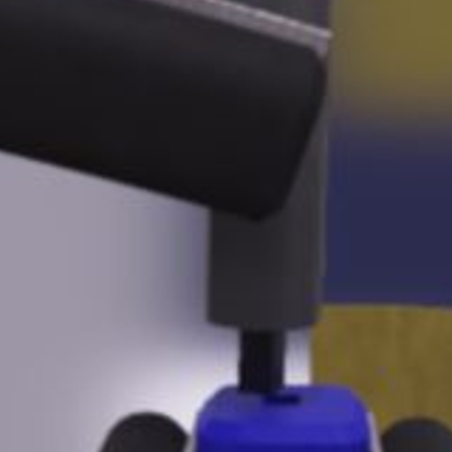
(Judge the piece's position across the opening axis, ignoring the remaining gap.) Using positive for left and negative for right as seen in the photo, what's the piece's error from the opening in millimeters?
+2.2 mm
